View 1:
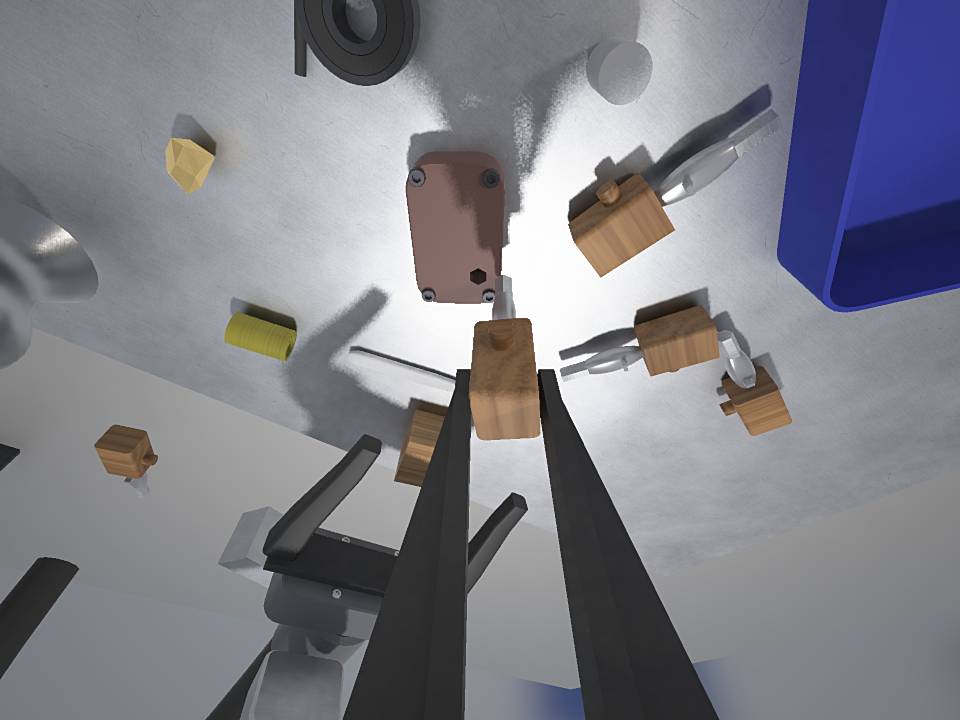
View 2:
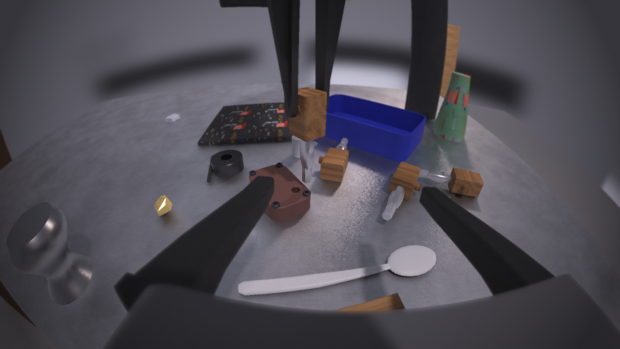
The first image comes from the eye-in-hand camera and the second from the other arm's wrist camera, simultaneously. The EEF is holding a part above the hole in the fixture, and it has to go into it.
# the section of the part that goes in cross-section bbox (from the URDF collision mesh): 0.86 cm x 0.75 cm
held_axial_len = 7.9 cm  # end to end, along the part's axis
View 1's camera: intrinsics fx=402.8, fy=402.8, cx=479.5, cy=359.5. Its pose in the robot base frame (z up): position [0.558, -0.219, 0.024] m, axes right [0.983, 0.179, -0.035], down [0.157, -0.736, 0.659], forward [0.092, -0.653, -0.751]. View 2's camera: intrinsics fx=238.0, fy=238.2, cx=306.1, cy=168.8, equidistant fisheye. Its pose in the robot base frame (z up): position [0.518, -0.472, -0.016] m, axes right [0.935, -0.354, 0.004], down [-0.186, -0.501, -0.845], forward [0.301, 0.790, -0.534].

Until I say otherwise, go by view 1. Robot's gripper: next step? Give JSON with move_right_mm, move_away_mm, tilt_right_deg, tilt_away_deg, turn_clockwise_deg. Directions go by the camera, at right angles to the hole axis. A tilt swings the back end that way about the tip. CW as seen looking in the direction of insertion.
{"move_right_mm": -11.9, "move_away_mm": 0.5, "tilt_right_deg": 0, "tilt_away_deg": 0, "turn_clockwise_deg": 7}
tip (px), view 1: [503, 282]
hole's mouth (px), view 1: [478, 276]
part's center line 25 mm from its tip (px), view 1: [504, 313]
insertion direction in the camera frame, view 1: [0.04, -0.66, 0.75]
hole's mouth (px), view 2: [295, 189]
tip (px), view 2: [306, 180]
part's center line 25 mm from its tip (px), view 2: [307, 156]
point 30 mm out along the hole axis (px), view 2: [294, 160]
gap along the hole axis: 5 mm
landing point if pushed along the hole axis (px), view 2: [306, 185]
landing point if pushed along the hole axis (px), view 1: [503, 276]

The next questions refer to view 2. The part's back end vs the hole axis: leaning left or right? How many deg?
0°

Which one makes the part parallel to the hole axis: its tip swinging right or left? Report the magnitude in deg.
0°
